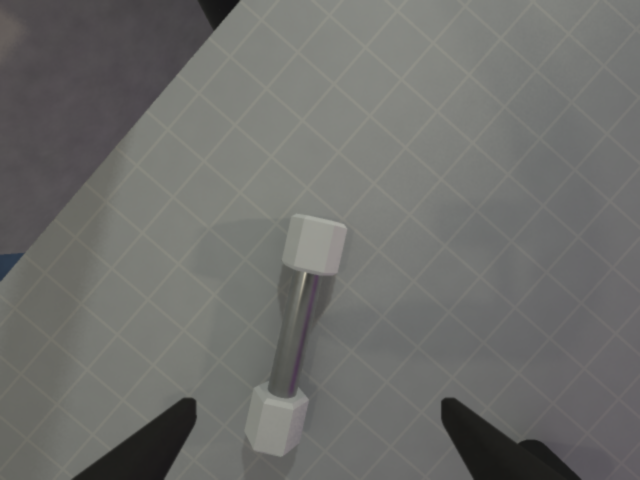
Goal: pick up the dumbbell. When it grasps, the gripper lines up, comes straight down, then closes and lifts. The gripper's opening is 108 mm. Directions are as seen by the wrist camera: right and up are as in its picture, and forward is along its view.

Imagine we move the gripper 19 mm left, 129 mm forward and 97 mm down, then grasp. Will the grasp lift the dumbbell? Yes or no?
No

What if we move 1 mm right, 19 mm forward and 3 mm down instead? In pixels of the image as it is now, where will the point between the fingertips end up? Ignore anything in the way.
(320, 396)

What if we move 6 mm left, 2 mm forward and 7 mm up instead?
(305, 390)

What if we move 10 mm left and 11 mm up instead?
(295, 385)
